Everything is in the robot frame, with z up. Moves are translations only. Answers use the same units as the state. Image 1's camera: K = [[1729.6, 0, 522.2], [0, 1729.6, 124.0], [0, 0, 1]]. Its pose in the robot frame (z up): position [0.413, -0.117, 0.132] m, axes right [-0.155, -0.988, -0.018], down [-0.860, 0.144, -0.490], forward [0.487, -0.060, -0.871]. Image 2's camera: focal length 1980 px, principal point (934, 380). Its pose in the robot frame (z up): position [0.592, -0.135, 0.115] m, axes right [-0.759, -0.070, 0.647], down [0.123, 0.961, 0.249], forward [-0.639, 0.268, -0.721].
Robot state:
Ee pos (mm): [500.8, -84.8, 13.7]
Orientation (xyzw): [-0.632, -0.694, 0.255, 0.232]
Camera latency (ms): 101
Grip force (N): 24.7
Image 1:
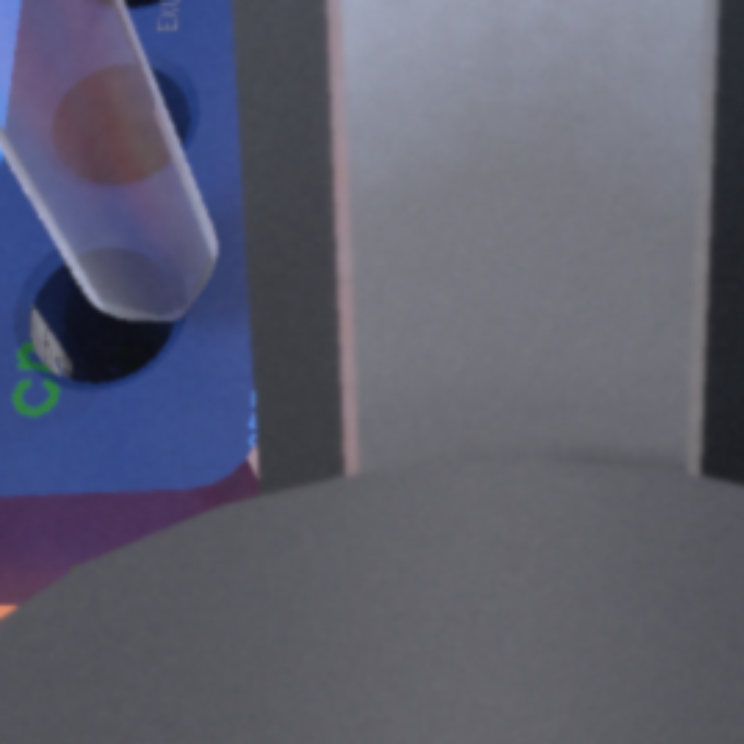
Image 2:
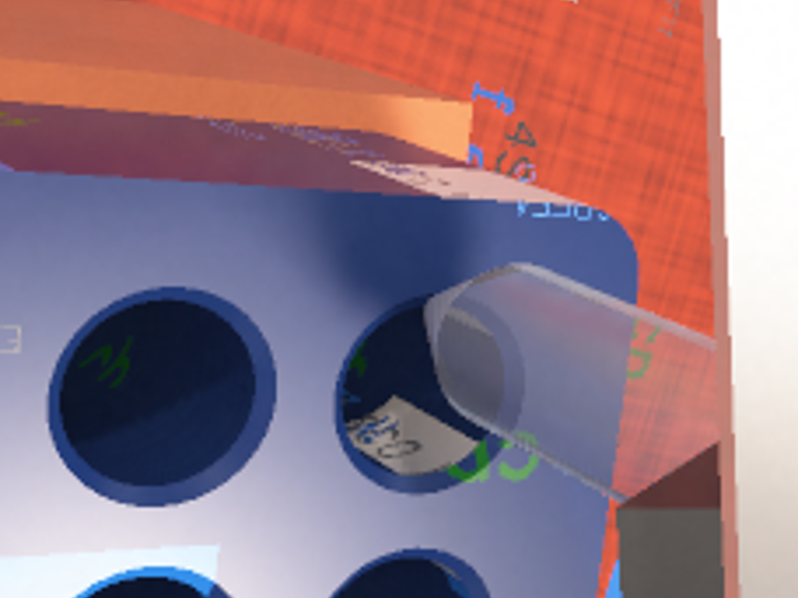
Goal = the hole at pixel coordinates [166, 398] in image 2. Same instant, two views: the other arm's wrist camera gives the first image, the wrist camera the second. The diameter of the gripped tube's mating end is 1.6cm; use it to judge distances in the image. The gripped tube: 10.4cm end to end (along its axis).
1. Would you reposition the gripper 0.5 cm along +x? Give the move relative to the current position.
[5.0, 0.0, 0.0]
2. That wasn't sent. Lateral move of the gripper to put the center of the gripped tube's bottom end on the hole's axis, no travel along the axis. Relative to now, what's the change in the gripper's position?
[27.4, 5.3, 0.0]
